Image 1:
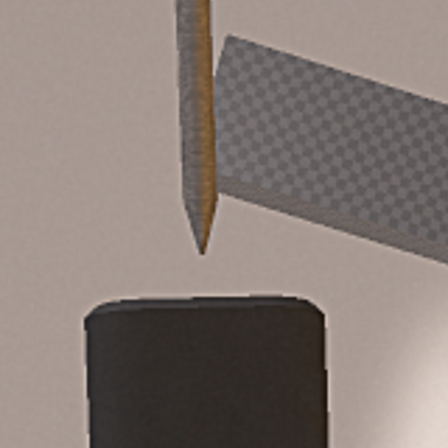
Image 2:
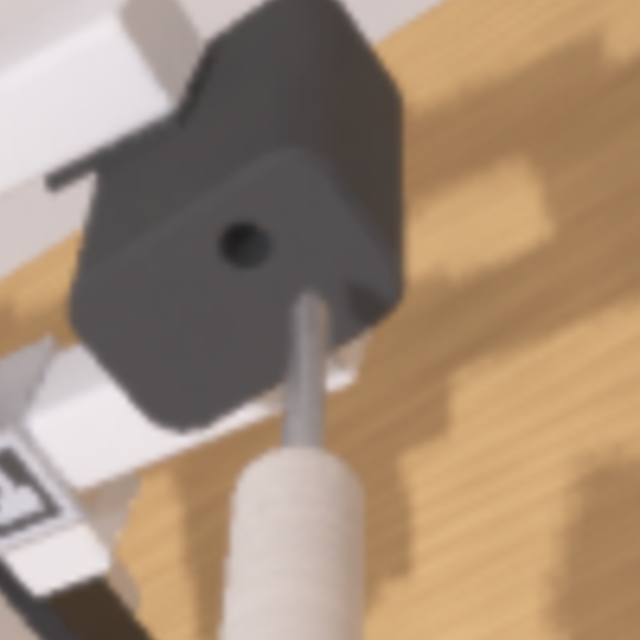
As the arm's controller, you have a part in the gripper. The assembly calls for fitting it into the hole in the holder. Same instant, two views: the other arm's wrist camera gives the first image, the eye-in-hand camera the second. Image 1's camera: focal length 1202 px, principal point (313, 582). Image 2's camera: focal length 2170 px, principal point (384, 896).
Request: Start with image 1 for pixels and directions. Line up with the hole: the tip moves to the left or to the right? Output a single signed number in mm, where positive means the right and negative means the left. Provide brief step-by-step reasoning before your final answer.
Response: Tip at (202, 254), hole at (170, 337)
Gap along the axis ≈ 10.2 mm
Pushed straight in, it lands at (205, 346)
Its miss has a component of 35.1 px to the right
Scale that way ≈ 9.15 px/mm
Offset = 35.1 / 9.15 = 3.8 mm
Answer: -3.8
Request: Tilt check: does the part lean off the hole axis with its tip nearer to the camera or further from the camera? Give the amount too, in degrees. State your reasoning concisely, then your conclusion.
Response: Tip at (202, 254)
20 mm back along its center line: (195, 73)
If it were straight, that would be at (195, 73)
The difference has a component of 0.0 px further from the camera
At about 3.47 px/mm, that's 0.0 / 3.47 = 0.0 mm
Its back end leans asin(0.0 / 20) = 0° that way
Answer: 0°
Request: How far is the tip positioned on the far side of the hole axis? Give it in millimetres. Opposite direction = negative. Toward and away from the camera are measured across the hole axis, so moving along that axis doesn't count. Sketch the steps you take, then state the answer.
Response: Image 1: tip at (202, 254), hole at (170, 337)
Image 2: tip at (311, 288), hole at (245, 248)
Let g be the gap along the axis, d the offset away from image 1's camera, and s the offset to the right in image 1
s ≈ 3.8 mm
In image 1 it looks 9.1 mm out along the axis: 0.99 g - 0.17 d = 9.1
In image 2 it looks 7.1 mm across the axis (right is positive): 0.71 d + 0.7 s = 7.1
Solving: g = 10.3 mm, d = 6.3 mm
Answer: 6.3
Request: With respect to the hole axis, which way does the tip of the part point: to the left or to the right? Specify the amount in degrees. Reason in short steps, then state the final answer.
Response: Tip at (202, 254)
20 mm back along its center line: (195, 73)
If it were straight, that would be at (195, 73)
The difference has a component of 0.0 px to the left
At about 9.0 px/mm, that's 0.0 / 9.0 = 0.0 mm
Its back end leans asin(0.0 / 20) = 0° that way
Answer: 0°
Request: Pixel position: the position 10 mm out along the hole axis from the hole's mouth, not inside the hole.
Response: (166, 243)
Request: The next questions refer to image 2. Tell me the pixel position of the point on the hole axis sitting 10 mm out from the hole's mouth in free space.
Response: (241, 292)
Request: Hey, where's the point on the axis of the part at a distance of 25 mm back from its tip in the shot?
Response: (304, 413)
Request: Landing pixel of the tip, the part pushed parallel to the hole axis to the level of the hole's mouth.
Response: (313, 243)
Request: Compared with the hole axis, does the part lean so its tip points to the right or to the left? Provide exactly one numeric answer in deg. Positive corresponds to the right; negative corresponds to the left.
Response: 0
